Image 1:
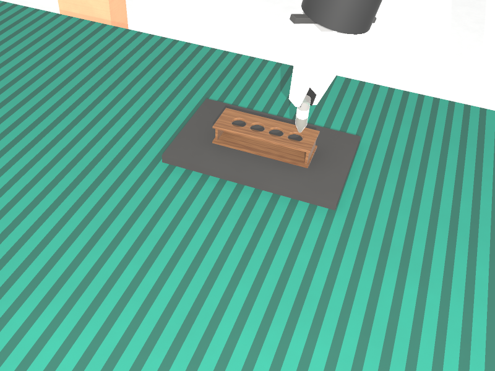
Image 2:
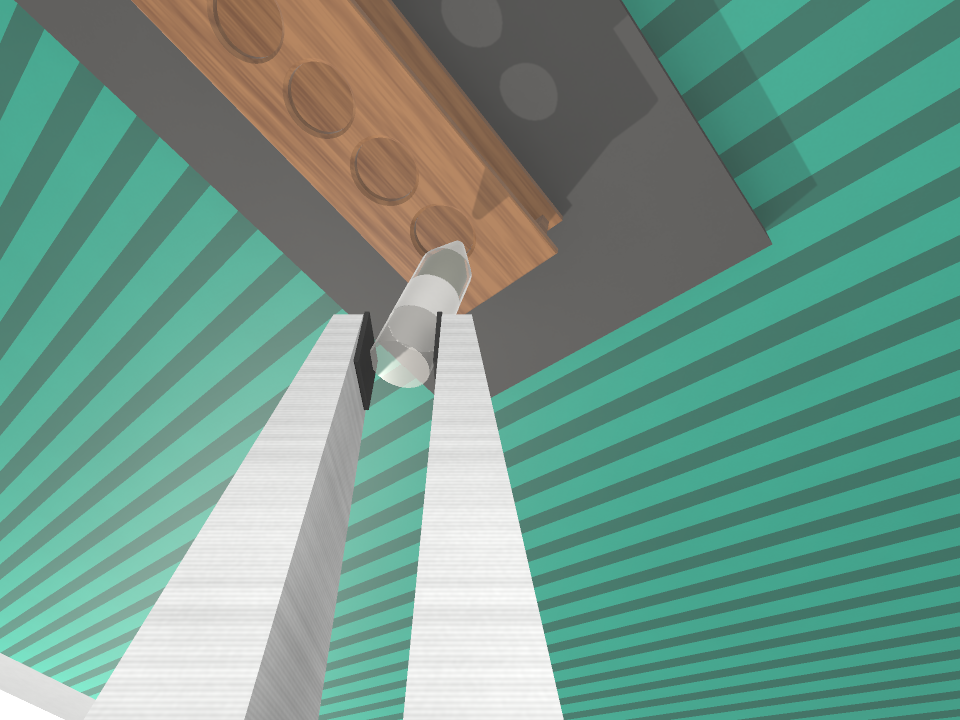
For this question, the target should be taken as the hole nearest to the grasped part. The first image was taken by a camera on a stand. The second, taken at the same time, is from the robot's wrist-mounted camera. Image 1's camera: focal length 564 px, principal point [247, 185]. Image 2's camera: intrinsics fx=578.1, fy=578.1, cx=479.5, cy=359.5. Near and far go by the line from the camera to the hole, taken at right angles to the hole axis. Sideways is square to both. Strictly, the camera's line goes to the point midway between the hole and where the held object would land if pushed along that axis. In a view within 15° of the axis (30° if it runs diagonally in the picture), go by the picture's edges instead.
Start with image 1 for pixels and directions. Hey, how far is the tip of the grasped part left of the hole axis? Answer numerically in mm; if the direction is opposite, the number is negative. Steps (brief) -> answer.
Tip at [299, 131], hole at [295, 136]
Gap along the axis ≈ 5.2 mm
Pushed straight in, it lands at [299, 135]
Its miss has a component of 3.9 px right
Scale that way ≈ 0.89 px/mm
Offset = 3.9 / 0.89 = 4.4 mm
=> -4.4
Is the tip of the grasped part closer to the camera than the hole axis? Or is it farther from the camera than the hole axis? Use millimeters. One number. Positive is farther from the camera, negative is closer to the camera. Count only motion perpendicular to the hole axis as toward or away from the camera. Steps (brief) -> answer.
Image 1: tip at [299, 131], hole at [295, 136]
Image 2: tip at [458, 246], hole at [442, 235]
Let g be the gap along the axis, d the offset away from image 1's camera, and s the offset to the right in image 1
s ≈ 4.3 mm
In image 1 it looks 6.1 mm out along the axis: 0.81 g + 0.59 d = 6.1
In image 2 it looks 0.4 mm out along the axis: 0.49 g - 0.86 d + 0.16 s = 0.4
Solving: g = 5.1 mm, d = 3.3 mm
=> 3.3
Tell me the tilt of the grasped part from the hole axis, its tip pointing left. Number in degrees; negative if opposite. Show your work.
Tip at [299, 131]
30 mm back along its center line: [302, 111]
If it were straight, that would be at [303, 109]
The difference has a component of 0.0 px right
At about 0.92 px/mm, that's 0.0 / 0.92 = 0.0 mm
Its rear end leans asin(0.0 / 30) = 0° that way
=> 0
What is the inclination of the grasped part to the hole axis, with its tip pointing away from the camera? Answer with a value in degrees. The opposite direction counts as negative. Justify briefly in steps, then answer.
If it were straight, the grasped part would be seen about 55° from end-on
It's seen about 48° from end-on
Its rear end leans 55 - 48 = 7° closer to the camera, so its tip points farther from the camera
=> 7
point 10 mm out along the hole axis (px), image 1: [296, 129]
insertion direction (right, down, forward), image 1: [-0.05, 0.75, 0.66]
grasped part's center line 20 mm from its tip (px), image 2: [436, 289]
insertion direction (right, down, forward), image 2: [0.17, -0.61, 0.78]
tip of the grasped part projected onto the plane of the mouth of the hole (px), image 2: [462, 237]
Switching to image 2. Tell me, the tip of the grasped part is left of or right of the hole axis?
right
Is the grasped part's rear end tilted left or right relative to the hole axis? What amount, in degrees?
1° left
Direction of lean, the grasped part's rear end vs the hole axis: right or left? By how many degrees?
1° left
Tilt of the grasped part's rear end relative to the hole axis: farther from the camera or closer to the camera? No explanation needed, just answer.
farther
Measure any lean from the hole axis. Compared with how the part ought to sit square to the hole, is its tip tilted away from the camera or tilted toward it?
Toward it
